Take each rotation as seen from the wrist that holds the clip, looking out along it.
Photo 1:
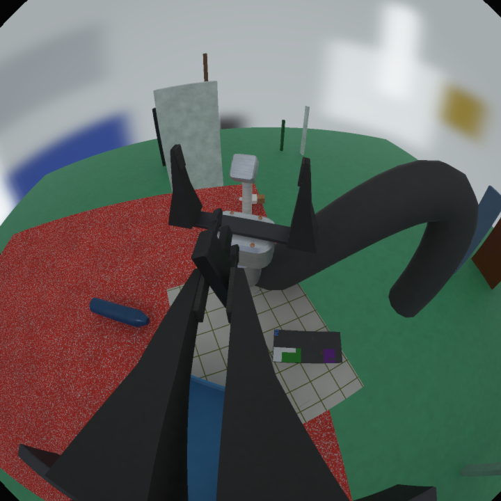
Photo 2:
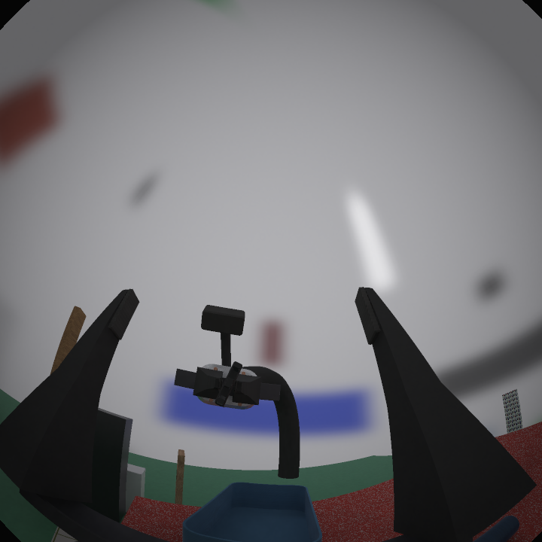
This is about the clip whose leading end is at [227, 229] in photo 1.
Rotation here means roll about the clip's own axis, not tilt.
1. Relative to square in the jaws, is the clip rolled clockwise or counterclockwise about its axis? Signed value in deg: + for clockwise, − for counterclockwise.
-17
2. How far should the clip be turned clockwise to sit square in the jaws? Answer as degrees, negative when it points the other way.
17
